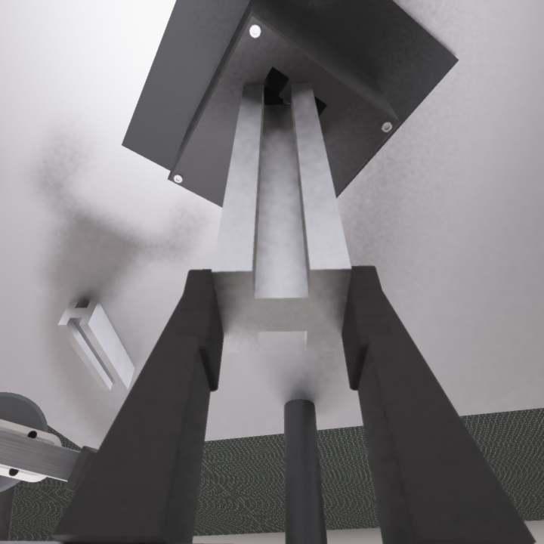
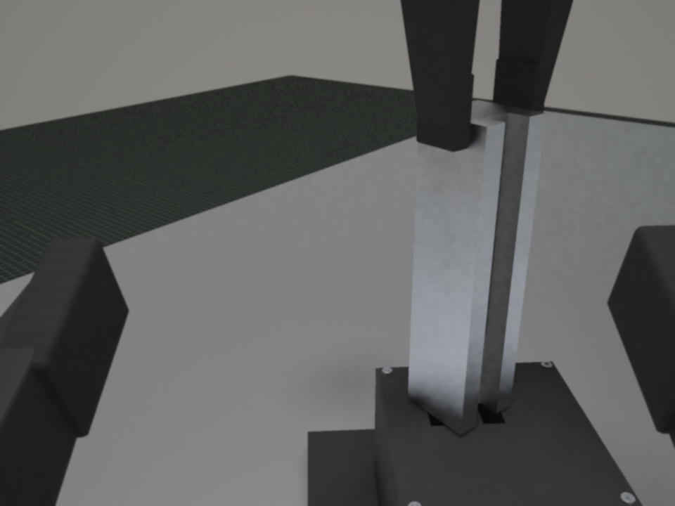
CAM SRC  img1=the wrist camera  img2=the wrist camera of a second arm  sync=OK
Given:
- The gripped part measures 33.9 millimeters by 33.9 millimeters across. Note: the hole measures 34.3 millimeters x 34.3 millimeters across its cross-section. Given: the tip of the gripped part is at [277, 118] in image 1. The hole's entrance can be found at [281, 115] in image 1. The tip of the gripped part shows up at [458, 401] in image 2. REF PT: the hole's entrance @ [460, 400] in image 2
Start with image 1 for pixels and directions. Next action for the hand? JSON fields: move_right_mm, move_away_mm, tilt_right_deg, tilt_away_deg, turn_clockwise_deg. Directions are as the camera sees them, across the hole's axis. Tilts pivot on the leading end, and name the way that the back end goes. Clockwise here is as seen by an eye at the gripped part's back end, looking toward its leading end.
{"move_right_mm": 2.2, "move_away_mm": -0.9, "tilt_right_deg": 0, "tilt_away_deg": 0, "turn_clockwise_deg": 35}
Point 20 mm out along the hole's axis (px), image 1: [282, 130]
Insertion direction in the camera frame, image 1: [0.02, -0.70, 0.72]
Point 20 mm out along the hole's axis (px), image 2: [462, 366]
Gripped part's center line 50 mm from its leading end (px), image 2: [465, 309]
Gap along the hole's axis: 1.5 mm
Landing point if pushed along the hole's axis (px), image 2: [458, 403]
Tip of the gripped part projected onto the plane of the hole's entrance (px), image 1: [277, 117]

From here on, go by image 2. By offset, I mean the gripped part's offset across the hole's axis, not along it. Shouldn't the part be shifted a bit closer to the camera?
No
